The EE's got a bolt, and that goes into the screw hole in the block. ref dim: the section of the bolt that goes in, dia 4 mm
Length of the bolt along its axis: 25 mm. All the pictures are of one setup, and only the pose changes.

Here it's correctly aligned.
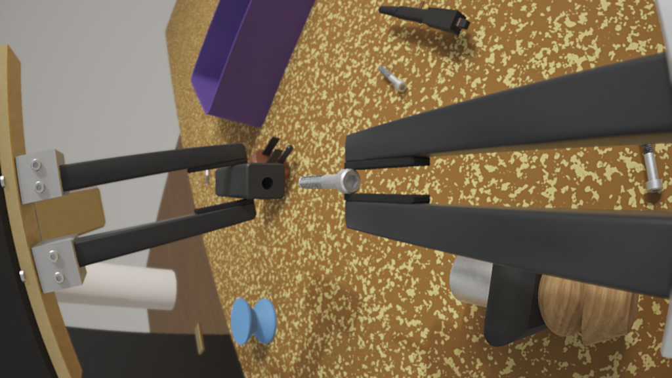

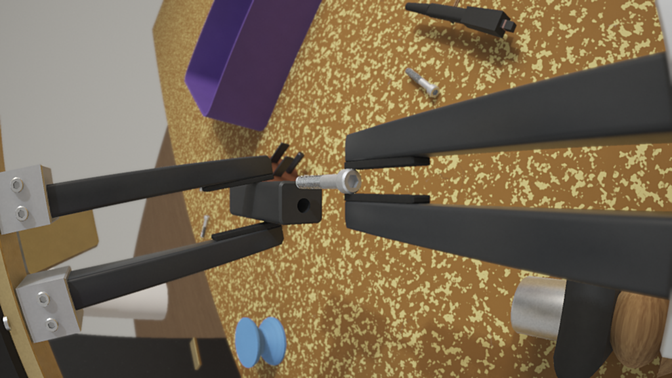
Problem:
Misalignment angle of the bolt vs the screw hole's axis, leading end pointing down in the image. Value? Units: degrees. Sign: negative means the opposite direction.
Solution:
0.0
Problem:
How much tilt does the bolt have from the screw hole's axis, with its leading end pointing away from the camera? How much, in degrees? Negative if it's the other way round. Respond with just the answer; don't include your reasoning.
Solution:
-0.6
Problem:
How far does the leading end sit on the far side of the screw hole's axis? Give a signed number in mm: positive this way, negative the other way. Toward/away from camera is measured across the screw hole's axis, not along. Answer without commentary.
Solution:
-3
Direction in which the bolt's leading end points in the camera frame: [-0.57, 0.00, 0.82]

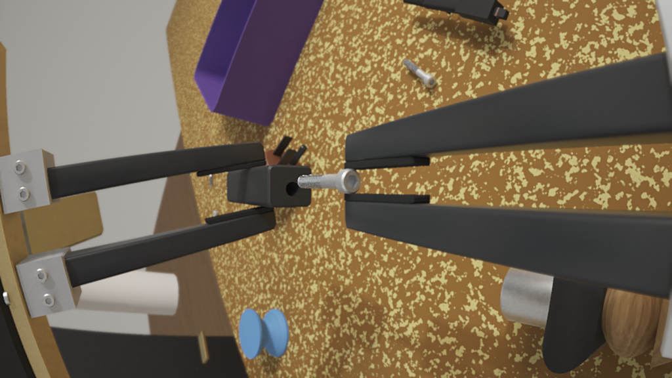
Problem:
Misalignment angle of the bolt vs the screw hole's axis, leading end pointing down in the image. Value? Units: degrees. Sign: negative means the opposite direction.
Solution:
-0.5
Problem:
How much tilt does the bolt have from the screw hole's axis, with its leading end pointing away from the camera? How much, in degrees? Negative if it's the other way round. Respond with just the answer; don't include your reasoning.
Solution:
-1.2
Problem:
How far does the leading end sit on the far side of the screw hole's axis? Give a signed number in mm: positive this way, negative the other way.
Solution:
0
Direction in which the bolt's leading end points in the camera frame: [-0.54, -0.01, 0.84]

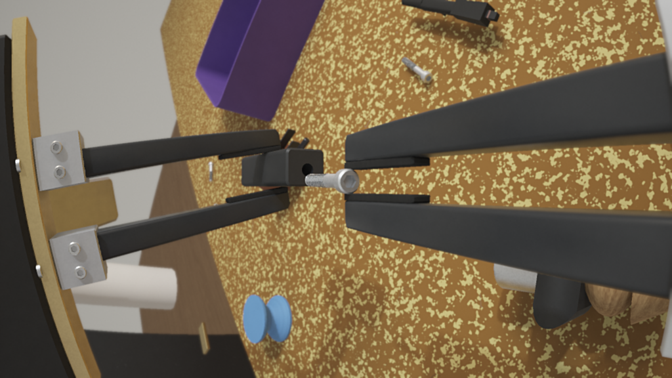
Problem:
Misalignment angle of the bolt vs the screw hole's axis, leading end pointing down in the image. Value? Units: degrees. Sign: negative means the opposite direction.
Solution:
-1.1
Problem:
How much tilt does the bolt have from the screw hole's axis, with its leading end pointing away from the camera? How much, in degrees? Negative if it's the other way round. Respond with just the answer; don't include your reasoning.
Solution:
7.8
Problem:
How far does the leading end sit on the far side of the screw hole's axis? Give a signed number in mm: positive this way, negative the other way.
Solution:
-9
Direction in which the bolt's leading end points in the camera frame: [-0.43, -0.03, 0.90]

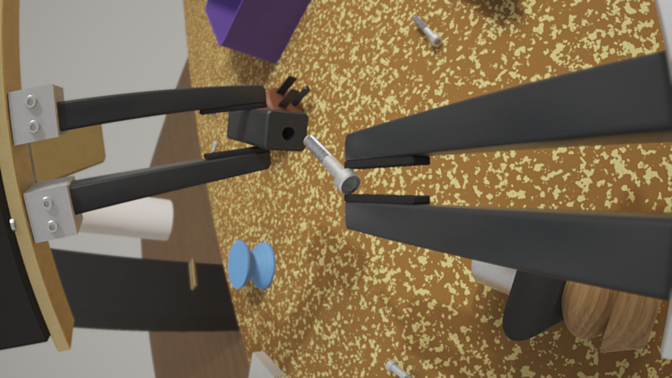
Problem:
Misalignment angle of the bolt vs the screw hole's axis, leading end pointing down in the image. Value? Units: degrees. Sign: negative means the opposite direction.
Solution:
-20.6
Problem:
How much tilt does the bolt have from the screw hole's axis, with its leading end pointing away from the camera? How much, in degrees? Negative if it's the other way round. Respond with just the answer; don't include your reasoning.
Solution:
-2.1
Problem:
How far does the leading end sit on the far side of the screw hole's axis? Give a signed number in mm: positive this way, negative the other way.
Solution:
-1
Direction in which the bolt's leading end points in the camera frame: [-0.45, -0.53, 0.72]

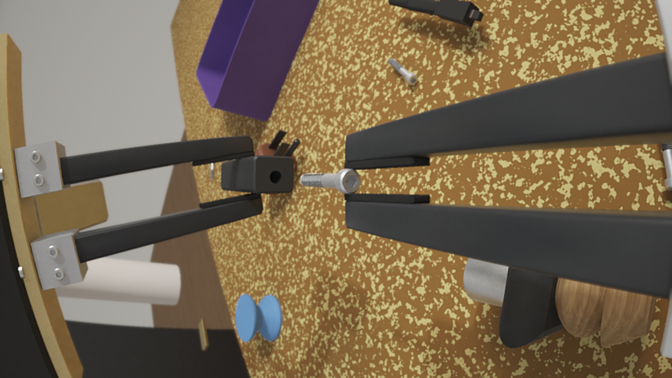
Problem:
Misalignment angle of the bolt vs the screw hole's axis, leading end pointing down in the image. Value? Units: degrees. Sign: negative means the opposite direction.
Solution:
-0.9
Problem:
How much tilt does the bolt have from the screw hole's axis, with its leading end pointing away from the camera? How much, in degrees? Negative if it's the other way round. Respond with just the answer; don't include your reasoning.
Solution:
0.8
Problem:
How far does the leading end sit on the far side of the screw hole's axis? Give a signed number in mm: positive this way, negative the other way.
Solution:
0
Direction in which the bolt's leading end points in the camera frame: [-0.50, -0.03, 0.86]

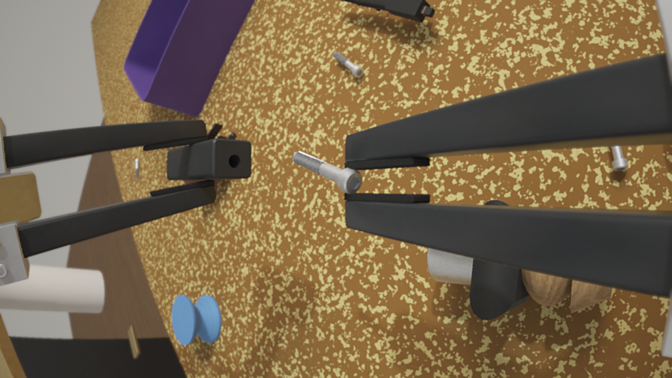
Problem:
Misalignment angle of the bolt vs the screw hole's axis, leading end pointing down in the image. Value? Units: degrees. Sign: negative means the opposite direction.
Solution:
-17.2
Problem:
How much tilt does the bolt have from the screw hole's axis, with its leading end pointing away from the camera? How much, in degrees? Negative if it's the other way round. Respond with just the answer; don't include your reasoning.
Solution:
6.4
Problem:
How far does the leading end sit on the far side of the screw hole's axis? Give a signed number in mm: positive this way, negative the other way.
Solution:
6
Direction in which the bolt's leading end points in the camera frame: [-0.61, -0.31, 0.73]

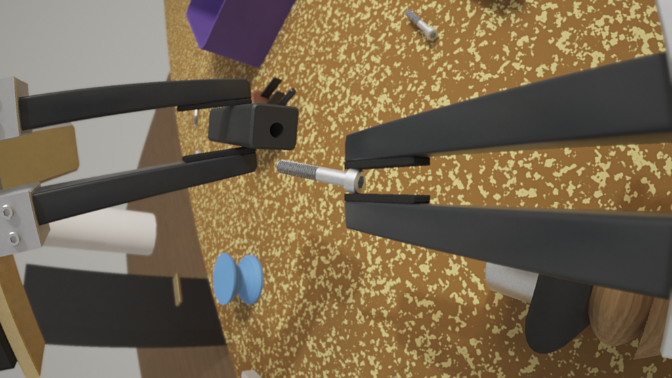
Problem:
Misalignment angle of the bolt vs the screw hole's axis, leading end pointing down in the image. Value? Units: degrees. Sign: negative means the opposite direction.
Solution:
-0.4
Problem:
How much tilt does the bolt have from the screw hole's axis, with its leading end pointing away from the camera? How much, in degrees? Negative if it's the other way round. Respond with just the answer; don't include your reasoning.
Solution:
-26.0
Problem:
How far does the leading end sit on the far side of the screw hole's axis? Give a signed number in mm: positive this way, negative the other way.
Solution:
-1
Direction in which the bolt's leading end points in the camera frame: [-0.85, -0.19, 0.49]
